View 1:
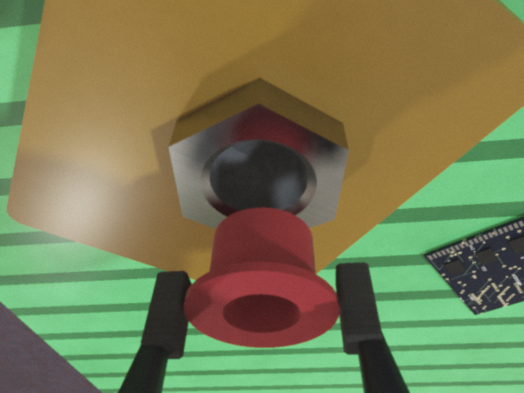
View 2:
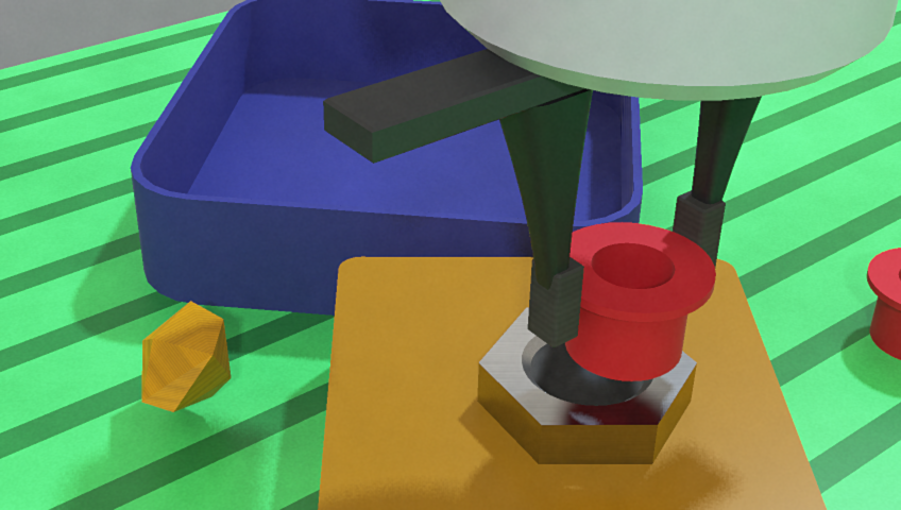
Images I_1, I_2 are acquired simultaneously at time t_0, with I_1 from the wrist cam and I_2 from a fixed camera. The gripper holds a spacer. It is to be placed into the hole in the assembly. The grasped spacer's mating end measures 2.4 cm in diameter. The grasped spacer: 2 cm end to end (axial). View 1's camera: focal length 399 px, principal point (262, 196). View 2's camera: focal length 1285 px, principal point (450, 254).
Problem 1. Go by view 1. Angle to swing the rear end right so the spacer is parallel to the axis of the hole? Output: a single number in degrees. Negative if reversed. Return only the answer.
-0.2
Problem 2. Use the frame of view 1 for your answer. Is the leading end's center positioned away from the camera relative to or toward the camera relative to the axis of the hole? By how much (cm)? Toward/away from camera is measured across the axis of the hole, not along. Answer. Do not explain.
away, 0.9 cm
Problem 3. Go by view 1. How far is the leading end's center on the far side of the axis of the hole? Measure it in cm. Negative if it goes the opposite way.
0.9
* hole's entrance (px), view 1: (258, 186)
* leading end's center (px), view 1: (263, 241)
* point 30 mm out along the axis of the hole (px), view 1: (254, 293)
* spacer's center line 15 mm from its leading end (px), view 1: (262, 295)
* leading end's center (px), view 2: (623, 344)
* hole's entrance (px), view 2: (588, 362)
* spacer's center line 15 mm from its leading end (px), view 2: (630, 284)
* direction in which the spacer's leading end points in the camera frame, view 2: [-0.02, 0.84, 0.55]
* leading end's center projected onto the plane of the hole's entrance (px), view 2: (618, 383)
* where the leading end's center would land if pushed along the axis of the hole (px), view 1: (263, 210)
